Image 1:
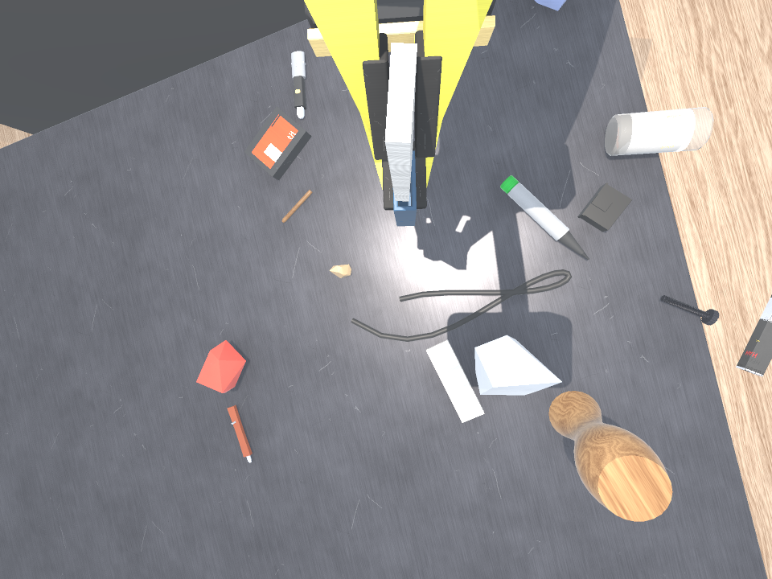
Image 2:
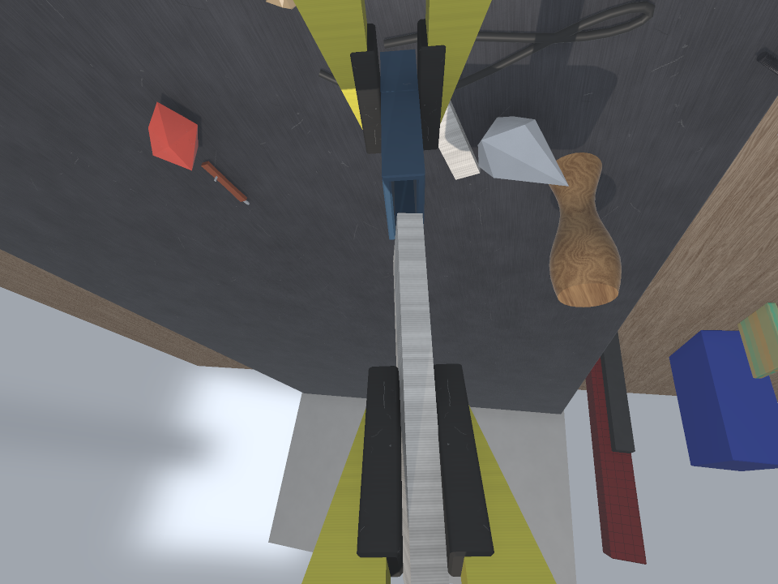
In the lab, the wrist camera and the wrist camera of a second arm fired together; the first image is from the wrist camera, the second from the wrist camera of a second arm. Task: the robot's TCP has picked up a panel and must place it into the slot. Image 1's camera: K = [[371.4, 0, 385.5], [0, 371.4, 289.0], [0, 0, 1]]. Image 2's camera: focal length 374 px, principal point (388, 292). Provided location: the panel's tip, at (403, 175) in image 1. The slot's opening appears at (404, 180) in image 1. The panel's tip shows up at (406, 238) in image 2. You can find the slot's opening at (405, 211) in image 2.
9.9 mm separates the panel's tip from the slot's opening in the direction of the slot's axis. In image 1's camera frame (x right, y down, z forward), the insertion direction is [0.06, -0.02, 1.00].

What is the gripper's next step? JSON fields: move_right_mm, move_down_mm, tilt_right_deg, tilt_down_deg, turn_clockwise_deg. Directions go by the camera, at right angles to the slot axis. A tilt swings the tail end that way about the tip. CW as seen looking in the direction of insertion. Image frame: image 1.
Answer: {"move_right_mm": 0.0, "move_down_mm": 0.0, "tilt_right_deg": 0, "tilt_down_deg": -2, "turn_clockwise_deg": -6}
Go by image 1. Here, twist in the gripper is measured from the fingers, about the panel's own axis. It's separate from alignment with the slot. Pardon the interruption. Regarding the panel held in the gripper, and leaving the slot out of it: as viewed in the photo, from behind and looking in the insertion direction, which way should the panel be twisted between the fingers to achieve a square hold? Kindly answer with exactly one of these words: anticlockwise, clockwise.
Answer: anticlockwise
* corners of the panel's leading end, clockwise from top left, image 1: (398, 148), (412, 149), (409, 201), (395, 200)
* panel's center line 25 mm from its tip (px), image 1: (403, 159)
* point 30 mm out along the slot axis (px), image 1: (403, 161)
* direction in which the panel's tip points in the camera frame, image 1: [0.06, -0.05, 1.00]
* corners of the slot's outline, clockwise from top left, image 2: (391, 182), (416, 181), (416, 234), (395, 236)
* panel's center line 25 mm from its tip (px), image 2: (410, 320)
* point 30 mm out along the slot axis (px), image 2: (409, 302)
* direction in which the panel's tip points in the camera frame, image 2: [-0.02, -0.91, 0.42]
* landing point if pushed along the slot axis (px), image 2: (405, 211)
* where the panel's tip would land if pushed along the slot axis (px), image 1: (404, 180)
